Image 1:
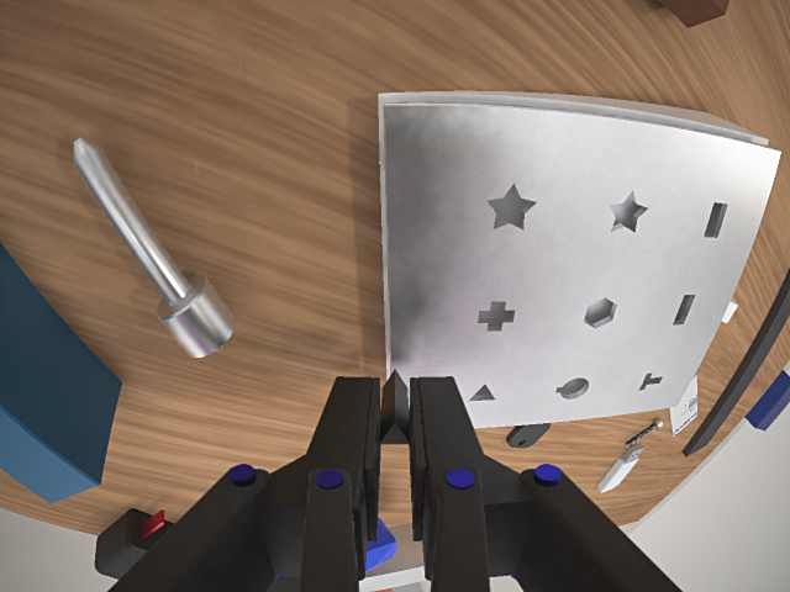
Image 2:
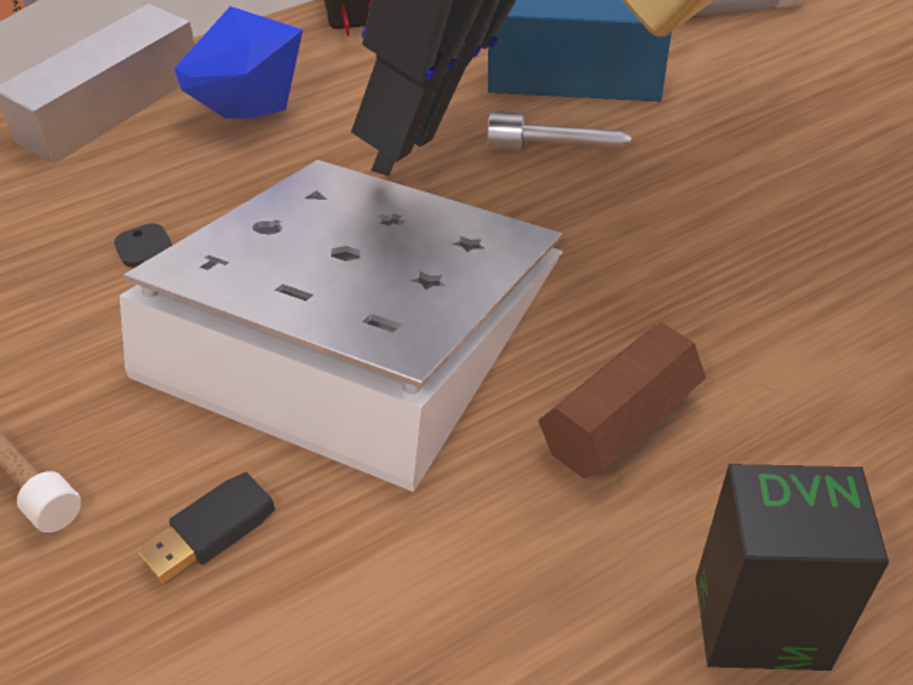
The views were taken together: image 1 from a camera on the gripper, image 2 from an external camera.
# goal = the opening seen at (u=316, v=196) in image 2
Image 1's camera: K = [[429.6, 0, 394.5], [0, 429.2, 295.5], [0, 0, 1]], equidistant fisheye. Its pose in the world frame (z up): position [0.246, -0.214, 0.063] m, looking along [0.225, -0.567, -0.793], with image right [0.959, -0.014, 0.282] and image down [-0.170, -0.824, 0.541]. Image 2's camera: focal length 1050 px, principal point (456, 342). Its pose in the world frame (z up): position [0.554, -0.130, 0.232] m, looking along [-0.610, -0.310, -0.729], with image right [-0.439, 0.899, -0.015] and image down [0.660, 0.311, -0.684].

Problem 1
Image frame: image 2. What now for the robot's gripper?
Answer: Swing the grasped peg's tail end 16 degrees to the left and 8 degrees further from the camera, pivoting on its leading end. Shift the grasped peg 23.9 mm to the left and 19.3 mm nearer to the camera. Then push it straight in.

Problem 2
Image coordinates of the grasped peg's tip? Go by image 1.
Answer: (394, 381)

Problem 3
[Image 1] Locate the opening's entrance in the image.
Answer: (483, 395)

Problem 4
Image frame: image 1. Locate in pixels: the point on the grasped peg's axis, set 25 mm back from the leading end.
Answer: (394, 429)

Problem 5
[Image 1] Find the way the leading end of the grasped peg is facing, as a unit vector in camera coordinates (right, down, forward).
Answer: [0.00, -0.29, 0.96]

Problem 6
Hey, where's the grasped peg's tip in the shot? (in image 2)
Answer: (379, 170)

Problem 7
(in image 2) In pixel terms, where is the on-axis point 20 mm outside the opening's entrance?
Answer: (317, 146)

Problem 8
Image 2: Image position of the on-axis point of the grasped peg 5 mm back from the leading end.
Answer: (384, 160)

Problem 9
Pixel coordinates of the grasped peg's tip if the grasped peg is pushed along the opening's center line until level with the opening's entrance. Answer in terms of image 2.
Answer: (379, 179)

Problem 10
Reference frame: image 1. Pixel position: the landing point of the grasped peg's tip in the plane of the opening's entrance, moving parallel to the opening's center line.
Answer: (394, 372)
